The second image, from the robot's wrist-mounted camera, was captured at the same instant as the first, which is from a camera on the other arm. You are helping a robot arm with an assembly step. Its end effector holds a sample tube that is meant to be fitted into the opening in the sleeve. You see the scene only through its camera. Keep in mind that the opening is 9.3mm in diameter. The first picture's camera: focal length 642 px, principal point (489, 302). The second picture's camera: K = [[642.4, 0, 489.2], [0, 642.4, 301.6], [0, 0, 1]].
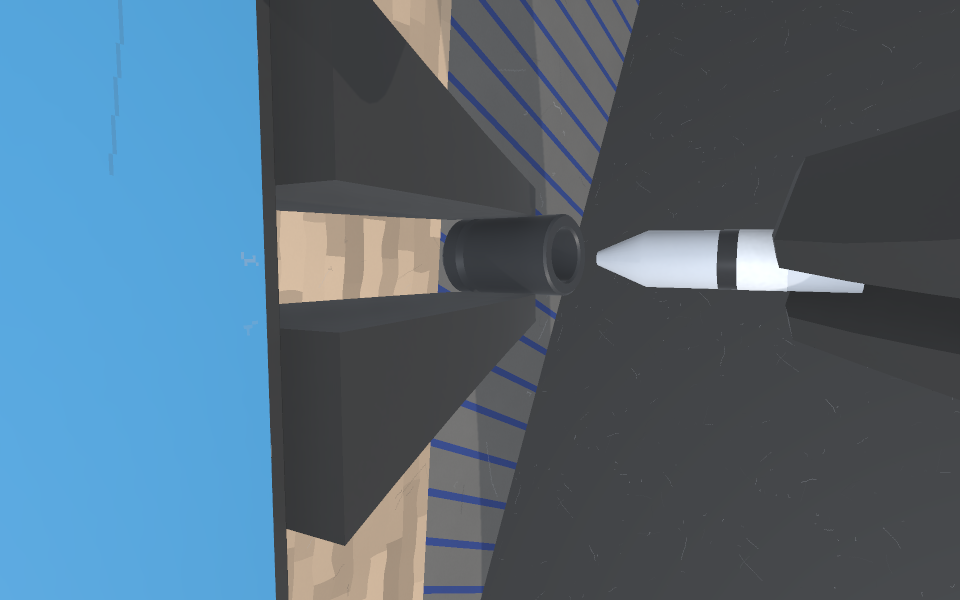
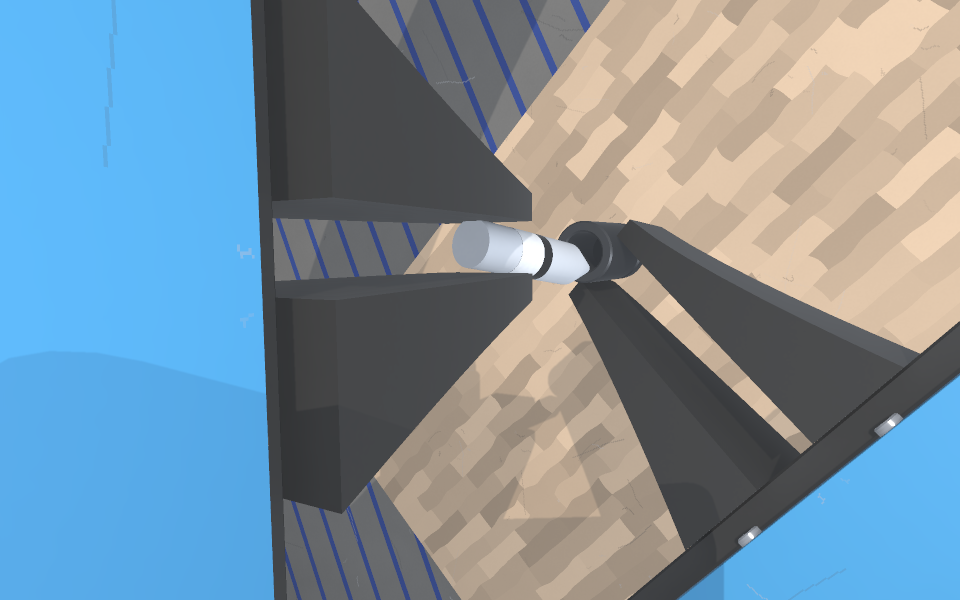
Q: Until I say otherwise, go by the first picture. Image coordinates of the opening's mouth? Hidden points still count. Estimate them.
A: (566, 254)

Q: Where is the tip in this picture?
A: (598, 258)

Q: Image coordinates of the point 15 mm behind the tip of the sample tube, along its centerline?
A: (697, 259)

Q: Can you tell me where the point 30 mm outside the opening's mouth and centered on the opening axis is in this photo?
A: (745, 252)

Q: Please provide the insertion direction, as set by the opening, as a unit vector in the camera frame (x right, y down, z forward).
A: [-0.80, -0.03, 0.60]

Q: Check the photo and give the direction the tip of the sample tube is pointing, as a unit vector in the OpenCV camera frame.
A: [-0.91, -0.04, 0.42]

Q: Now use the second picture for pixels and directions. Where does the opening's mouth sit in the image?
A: (582, 252)

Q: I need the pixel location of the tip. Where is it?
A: (585, 268)

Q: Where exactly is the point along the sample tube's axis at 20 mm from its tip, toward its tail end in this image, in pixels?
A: (528, 255)

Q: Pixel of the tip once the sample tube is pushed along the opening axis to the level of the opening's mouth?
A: (602, 266)

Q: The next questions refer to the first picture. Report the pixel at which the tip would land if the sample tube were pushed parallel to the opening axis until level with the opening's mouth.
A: (549, 258)

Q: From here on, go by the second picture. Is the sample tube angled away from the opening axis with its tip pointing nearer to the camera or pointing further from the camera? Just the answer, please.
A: Nearer

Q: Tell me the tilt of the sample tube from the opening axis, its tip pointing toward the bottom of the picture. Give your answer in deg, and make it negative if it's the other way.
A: 9

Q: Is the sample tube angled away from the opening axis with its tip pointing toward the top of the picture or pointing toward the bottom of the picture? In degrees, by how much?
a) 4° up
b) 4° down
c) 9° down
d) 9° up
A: c

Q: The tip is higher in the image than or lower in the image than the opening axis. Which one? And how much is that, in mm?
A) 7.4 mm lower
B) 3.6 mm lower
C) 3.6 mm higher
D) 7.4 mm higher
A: B

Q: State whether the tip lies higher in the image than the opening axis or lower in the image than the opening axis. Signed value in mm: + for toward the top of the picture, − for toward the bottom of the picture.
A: -3.6

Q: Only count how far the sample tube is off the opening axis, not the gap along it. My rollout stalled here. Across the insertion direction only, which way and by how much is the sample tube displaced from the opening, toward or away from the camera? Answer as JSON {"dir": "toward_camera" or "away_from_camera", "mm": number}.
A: {"dir": "toward_camera", "mm": 4.6}

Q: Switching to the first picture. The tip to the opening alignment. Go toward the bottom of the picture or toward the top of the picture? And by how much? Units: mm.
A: 0.6 mm up
